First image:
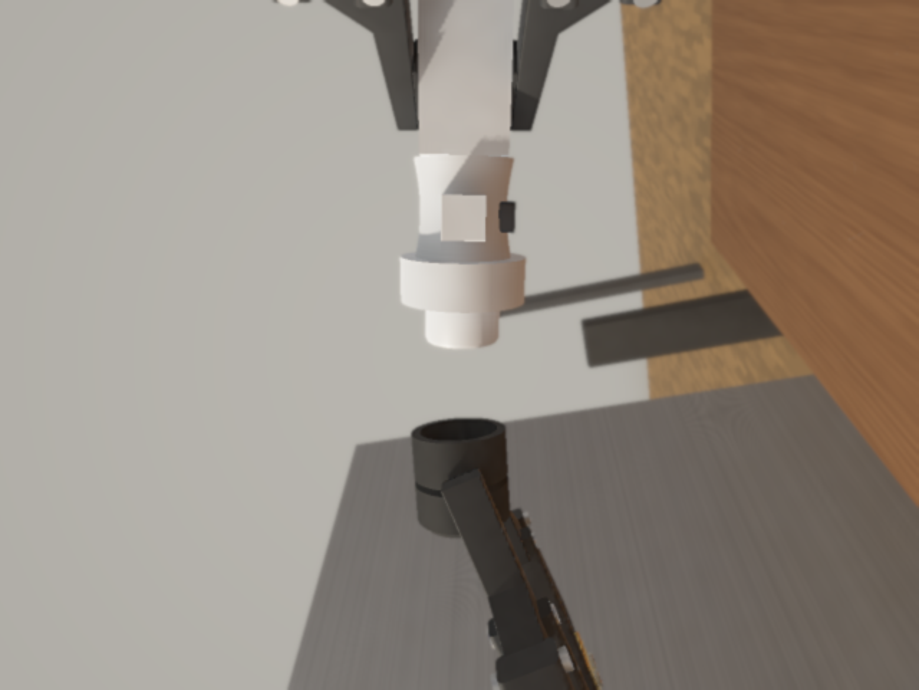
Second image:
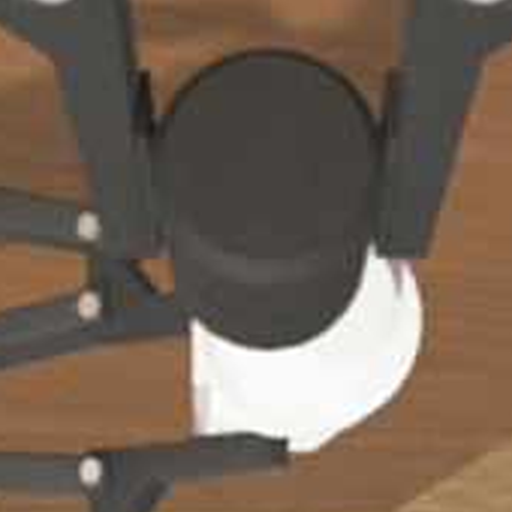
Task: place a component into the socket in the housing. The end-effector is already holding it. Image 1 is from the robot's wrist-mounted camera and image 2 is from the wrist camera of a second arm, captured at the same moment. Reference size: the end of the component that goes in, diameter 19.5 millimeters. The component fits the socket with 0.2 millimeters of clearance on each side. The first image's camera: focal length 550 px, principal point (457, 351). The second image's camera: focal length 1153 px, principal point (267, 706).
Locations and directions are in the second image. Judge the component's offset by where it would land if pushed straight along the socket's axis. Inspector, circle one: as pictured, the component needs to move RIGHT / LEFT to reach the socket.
Left
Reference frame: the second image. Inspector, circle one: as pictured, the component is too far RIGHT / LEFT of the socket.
Right
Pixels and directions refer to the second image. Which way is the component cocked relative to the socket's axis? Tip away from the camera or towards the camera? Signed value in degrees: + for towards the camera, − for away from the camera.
3.6
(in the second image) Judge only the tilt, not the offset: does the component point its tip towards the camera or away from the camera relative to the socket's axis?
towards
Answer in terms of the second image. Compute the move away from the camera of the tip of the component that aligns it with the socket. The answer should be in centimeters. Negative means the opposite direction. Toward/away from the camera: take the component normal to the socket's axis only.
-0.3
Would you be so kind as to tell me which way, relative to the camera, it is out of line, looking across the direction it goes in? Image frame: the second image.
Away from the camera
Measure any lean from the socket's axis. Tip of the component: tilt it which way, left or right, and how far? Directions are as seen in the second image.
9.2° to the left
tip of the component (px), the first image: (462, 339)
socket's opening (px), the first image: (458, 429)
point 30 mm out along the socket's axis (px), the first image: (450, 311)
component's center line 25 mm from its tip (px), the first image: (463, 243)
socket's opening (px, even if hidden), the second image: (267, 252)
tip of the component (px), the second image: (332, 297)
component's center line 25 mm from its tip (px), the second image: (299, 339)
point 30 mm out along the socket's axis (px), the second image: (267, 332)
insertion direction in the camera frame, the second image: [0.00, 0.00, -1.00]
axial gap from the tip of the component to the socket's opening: 2.2 cm
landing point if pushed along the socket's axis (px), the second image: (342, 233)
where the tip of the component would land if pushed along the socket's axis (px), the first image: (467, 419)
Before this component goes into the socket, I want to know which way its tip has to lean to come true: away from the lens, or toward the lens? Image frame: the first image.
Toward the lens
